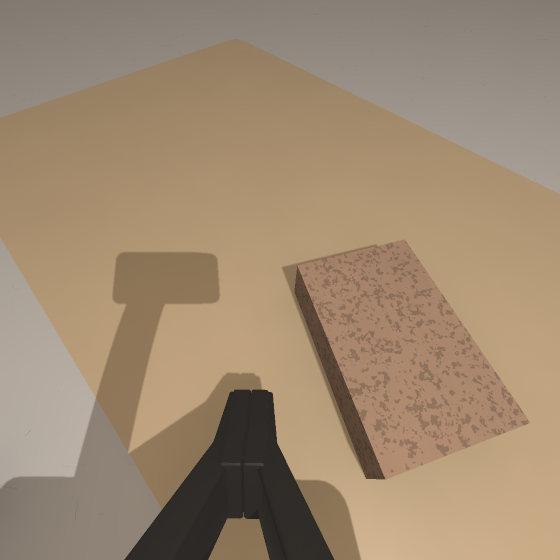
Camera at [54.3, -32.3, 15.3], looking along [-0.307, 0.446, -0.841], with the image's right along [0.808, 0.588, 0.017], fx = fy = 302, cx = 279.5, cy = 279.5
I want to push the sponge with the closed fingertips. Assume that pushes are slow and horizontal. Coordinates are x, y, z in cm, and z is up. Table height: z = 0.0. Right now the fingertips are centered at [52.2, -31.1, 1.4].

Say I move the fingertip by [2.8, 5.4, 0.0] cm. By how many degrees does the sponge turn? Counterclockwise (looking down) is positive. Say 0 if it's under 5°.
0
